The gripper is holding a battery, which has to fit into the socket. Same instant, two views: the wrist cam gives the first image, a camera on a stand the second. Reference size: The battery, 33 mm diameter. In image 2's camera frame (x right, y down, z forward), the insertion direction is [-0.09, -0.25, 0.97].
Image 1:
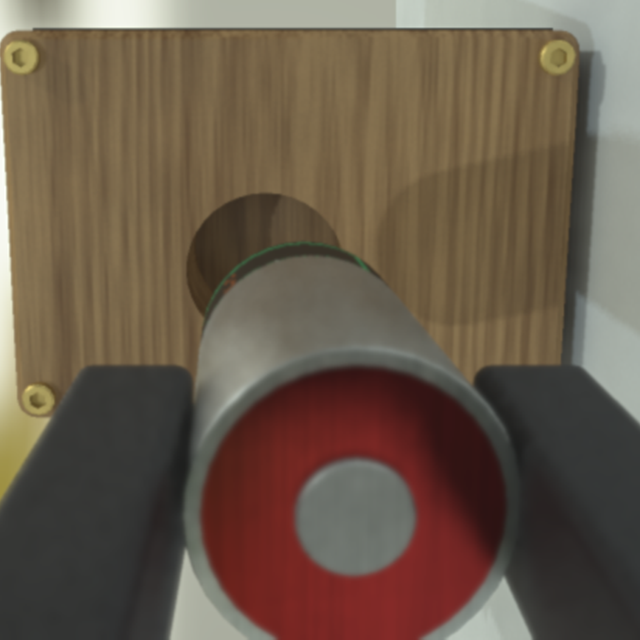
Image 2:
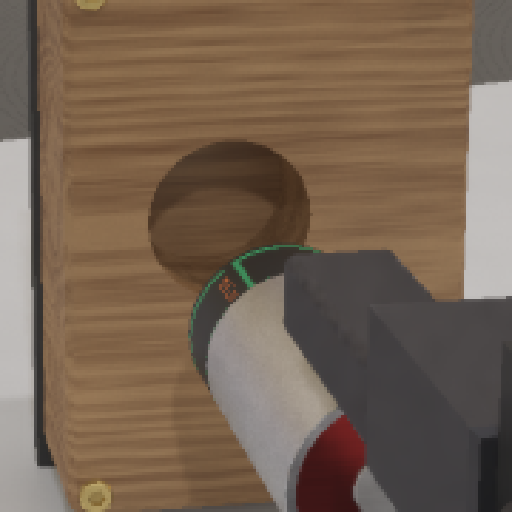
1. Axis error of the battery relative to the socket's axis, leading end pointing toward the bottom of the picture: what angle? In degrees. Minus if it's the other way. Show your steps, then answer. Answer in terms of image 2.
Leading end at (275, 326)
30 mm back along its center line: (326, 397)
If it were straight, that would be at (319, 390)
The difference has a component of 7.5 px toward the bottom of the picture
At about 5.47 px/mm, that's 7.5 / 5.47 = 1.4 mm
Its tail end leans asin(1.4 / 30) = 3° that way, so its leading end points toward the top of the picture
=> -3
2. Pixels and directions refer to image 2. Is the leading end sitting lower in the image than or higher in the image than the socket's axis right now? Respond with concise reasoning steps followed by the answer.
Leading end at (275, 326), socket at (229, 219)
Gap along the axis ≈ 42.2 mm
Pushed straight in, it lands at (222, 249)
Its miss has a component of 29.4 px toward the bottom of the picture
Scale that way ≈ 4.68 px/mm
Offset = 29.4 / 4.68 = 6.3 mm
=> Lower
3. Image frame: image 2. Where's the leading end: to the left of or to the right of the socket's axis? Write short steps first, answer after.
Leading end at (275, 326), socket at (229, 219)
Gap along the axis ≈ 42.2 mm
Pushed straight in, it lands at (222, 249)
Its miss has a component of 5.8 px to the left
Scale that way ≈ 4.86 px/mm
Offset = 5.8 / 4.86 = 1.2 mm
=> Left
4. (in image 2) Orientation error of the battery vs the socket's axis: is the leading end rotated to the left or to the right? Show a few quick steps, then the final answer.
Leading end at (275, 326)
30 mm back along its center line: (326, 397)
If it were straight, that would be at (319, 390)
The difference has a component of 6.8 px to the right
At about 5.76 px/mm, that's 6.8 / 5.76 = 1.2 mm
Its tail end leans asin(1.2 / 30) = 2° that way, so its leading end points to the left
=> Left
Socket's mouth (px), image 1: (265, 271)
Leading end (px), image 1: (302, 339)
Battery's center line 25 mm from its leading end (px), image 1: (317, 390)
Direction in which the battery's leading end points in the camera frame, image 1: [-0.05, -0.14, 0.99]
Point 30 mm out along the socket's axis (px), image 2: (266, 270)
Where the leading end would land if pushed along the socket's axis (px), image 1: (295, 277)
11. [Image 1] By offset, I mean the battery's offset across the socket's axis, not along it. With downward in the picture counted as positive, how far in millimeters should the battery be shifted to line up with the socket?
-1.4 mm
